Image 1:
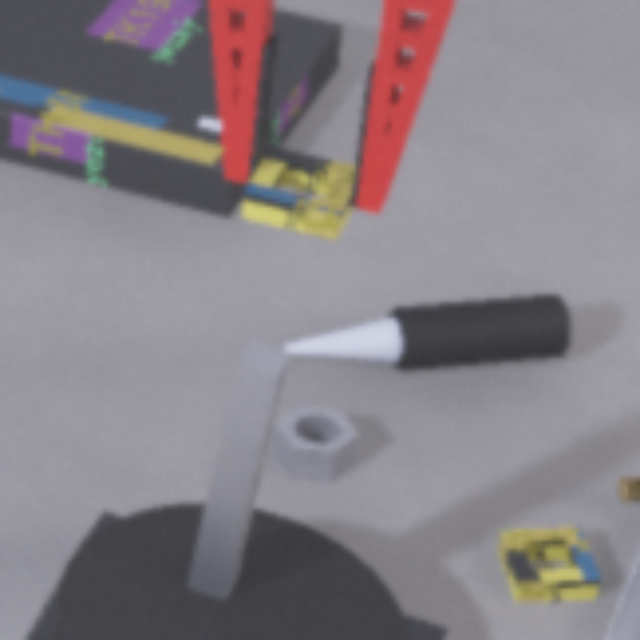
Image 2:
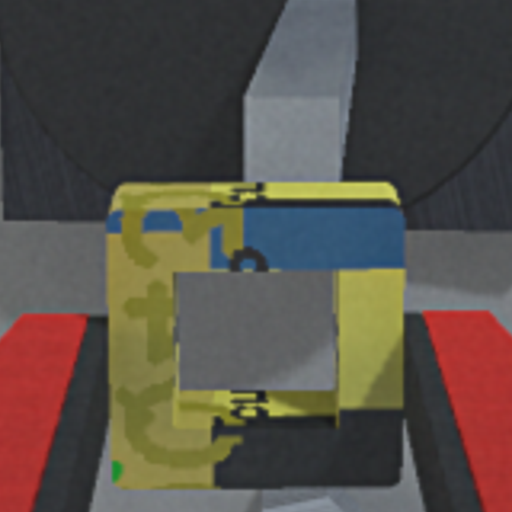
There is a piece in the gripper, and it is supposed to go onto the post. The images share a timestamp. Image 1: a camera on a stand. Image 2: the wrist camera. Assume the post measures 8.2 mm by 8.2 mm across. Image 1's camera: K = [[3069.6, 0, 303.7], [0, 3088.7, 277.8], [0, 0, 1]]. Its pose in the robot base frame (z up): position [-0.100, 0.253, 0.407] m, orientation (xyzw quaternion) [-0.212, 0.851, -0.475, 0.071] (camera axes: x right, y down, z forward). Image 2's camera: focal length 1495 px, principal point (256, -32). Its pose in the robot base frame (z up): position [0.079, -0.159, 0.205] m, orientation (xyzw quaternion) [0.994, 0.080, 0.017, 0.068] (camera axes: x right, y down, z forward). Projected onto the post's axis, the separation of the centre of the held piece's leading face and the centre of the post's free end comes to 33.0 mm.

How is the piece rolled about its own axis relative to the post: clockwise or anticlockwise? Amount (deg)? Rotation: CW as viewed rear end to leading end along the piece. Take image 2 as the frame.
0°
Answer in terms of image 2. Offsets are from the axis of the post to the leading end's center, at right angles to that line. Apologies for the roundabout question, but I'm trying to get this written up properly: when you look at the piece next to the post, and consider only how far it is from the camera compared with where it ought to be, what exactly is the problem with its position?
It's too far from the camera
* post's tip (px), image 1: (264, 357)
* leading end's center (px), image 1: (302, 206)
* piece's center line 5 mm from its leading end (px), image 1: (305, 183)
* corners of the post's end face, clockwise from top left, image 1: (250, 339), (290, 352), (278, 375), (237, 362)
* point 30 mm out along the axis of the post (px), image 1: (294, 227)
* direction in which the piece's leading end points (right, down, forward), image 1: [-0.10, 0.84, 0.54]
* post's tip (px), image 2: (291, 143)
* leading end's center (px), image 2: (256, 316)
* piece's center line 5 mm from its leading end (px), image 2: (256, 346)
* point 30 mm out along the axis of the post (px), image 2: (260, 256)
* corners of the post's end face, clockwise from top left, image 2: (244, 96), (338, 98), (338, 190), (245, 188)
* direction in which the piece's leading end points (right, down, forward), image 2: [0.00, -0.14, 0.99]
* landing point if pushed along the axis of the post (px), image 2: (291, 177)
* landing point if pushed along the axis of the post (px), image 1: (269, 349)
